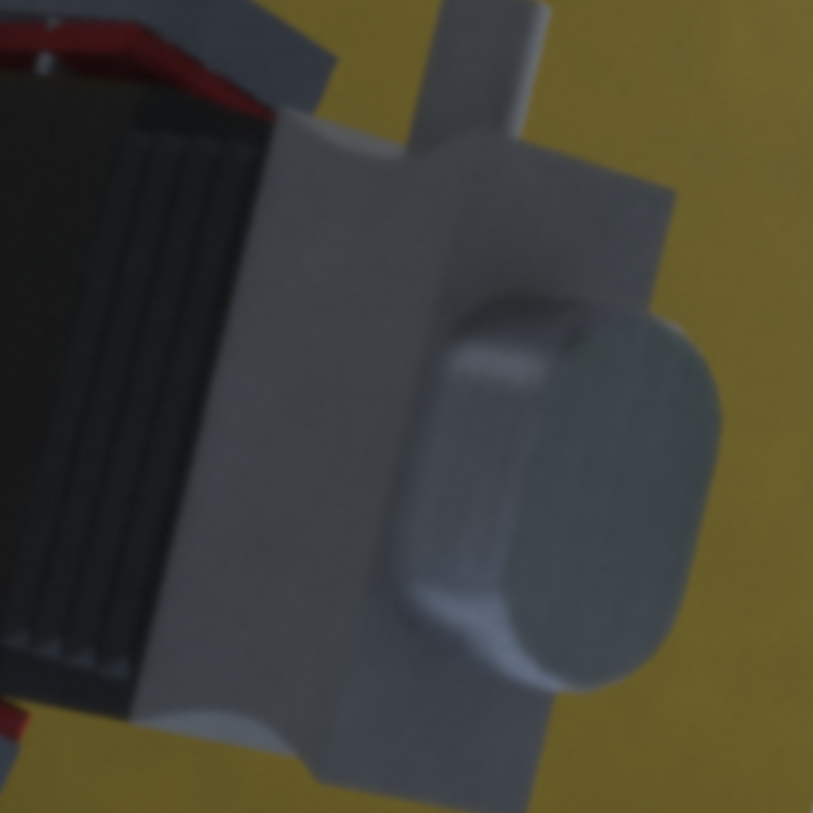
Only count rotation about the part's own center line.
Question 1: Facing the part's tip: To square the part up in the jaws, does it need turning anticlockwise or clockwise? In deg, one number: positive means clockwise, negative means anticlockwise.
14

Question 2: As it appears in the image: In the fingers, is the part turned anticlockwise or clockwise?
Anticlockwise
